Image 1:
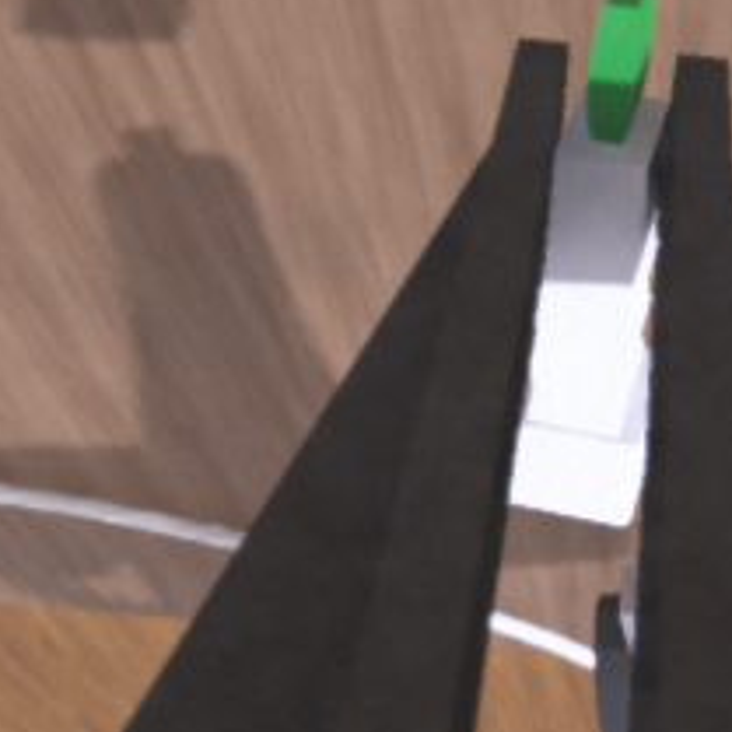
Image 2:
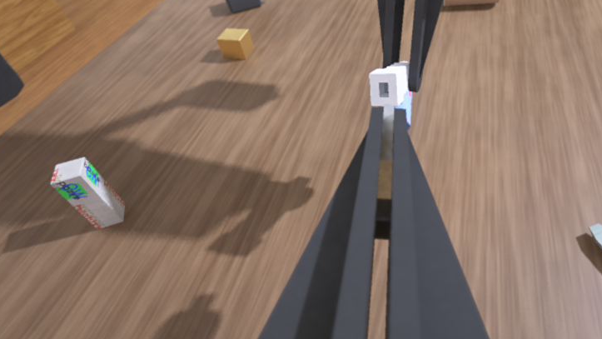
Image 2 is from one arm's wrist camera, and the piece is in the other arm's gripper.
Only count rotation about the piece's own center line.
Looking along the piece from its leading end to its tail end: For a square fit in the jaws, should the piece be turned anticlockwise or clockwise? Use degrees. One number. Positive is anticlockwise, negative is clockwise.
-8
